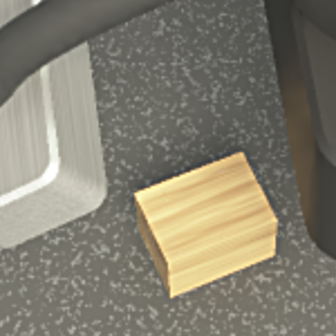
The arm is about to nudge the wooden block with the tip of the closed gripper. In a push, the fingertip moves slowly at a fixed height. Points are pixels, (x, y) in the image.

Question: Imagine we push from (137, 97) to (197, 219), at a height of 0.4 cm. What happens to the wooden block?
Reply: It slides along with almost no turn.
